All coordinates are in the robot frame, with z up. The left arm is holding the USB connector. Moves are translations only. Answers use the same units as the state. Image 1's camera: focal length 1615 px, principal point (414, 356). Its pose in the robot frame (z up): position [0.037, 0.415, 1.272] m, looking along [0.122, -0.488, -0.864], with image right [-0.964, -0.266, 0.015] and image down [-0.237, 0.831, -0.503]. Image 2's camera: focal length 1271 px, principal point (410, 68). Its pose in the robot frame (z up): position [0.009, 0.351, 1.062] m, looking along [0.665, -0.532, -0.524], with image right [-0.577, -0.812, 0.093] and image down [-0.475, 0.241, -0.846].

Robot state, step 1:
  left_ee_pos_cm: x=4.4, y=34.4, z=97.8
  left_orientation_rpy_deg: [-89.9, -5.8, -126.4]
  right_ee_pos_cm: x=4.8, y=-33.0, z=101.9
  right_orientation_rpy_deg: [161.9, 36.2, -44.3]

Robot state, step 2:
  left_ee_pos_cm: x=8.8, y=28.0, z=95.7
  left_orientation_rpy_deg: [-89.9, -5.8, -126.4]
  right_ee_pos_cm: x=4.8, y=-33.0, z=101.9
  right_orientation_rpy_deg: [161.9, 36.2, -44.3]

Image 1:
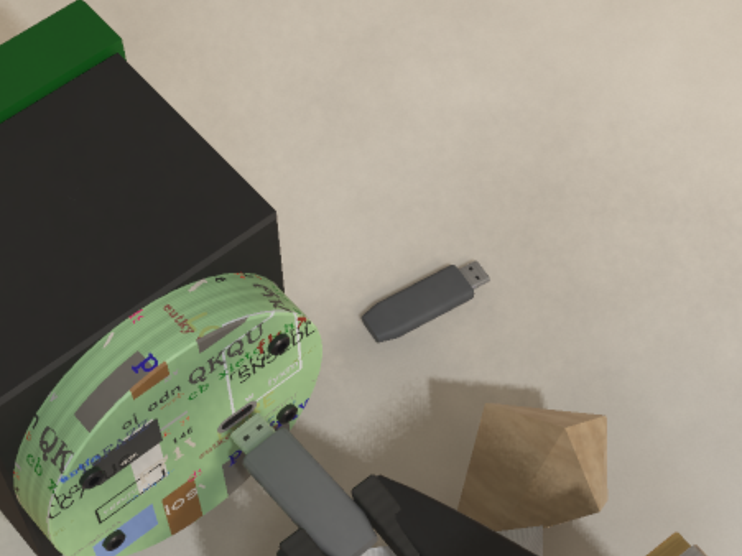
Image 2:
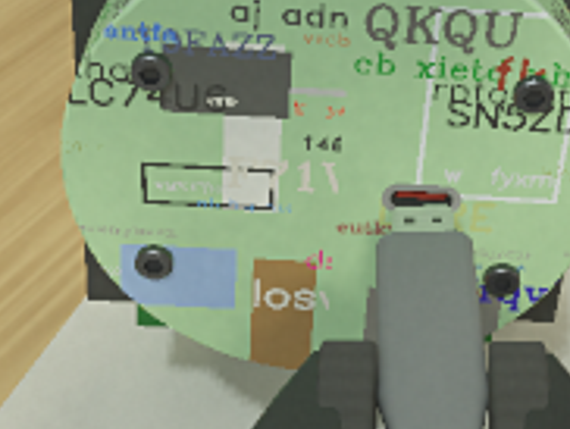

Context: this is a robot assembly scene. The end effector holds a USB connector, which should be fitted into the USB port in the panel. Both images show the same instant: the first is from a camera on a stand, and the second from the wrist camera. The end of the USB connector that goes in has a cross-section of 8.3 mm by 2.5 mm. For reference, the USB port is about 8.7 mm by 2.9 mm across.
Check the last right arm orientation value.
[161.9, 36.2, -44.3]
